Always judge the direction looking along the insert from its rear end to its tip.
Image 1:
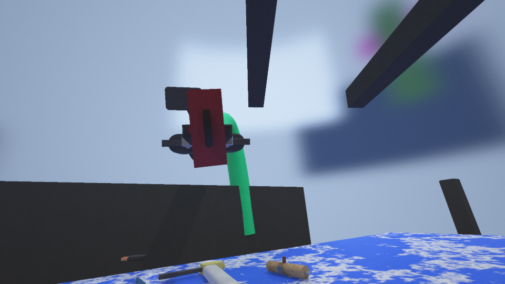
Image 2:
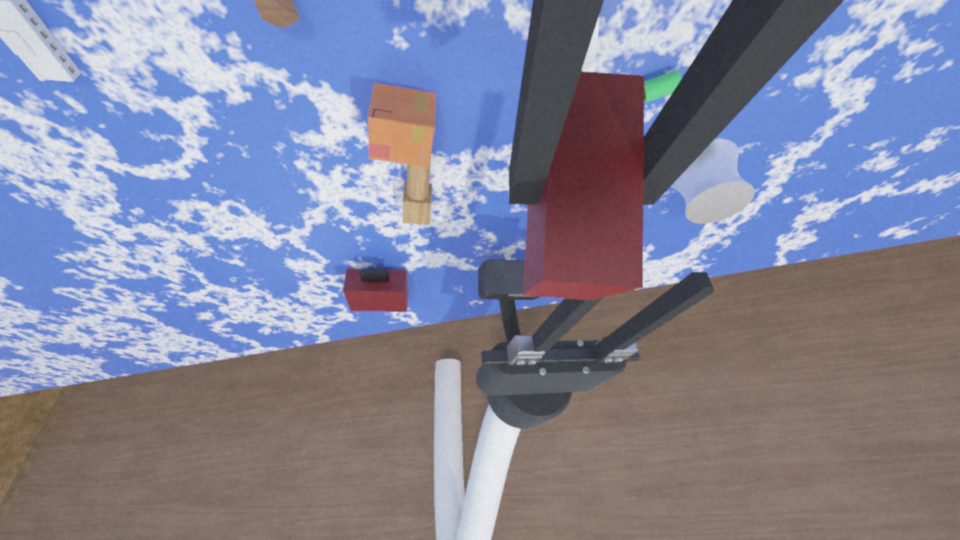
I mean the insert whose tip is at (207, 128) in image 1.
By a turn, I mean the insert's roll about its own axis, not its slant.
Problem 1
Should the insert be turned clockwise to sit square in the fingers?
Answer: No
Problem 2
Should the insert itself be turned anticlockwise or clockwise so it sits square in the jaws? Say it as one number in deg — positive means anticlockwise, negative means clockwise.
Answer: 4
